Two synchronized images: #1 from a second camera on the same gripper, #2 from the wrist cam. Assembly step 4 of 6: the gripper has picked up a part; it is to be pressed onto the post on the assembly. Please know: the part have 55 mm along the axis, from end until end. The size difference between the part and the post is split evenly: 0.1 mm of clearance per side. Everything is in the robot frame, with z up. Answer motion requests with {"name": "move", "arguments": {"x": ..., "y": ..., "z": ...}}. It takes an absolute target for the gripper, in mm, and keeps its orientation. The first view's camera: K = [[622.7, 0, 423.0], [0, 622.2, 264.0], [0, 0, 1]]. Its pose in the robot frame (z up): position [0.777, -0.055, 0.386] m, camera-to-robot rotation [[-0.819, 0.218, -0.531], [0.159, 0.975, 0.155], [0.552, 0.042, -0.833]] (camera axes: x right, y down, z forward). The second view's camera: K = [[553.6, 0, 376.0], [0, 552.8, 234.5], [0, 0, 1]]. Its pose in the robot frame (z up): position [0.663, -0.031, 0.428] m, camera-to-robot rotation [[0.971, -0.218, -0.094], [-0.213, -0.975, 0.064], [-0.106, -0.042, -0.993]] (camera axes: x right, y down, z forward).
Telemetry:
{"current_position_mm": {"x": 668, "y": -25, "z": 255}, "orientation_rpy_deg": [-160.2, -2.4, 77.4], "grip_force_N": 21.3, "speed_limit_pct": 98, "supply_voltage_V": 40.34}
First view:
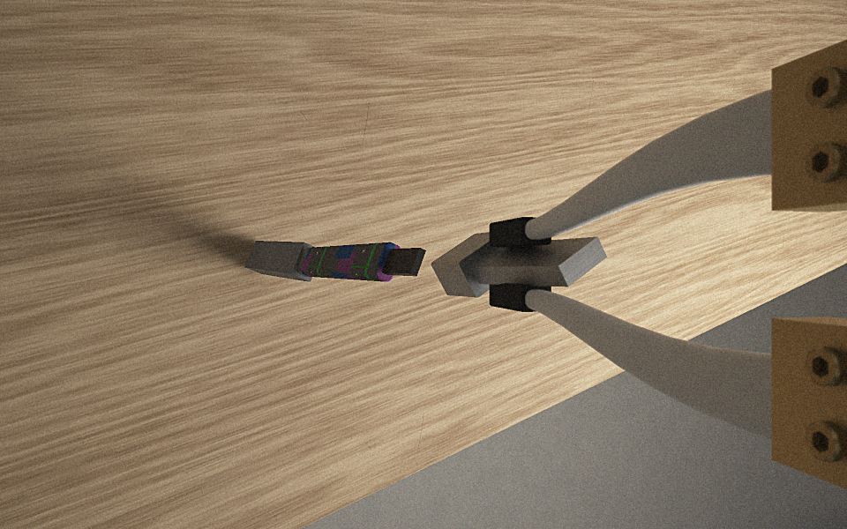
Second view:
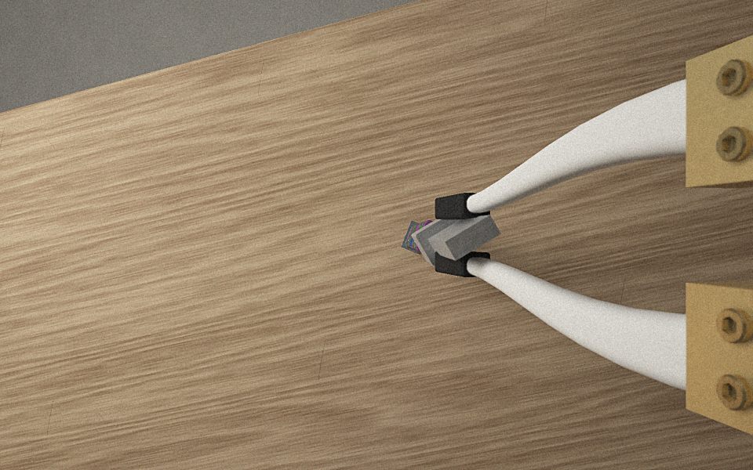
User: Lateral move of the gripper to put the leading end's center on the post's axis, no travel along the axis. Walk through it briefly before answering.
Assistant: Now at {"x": 668, "y": -25, "z": 255}
Move by {"x": 0, "y": -1, "z": 0}
x: 668 + 0 = 668
y: -25 - 1 = -26
z: 255 + 0 = 255
=> {"name": "move", "arguments": {"x": 668, "y": -26, "z": 255}}
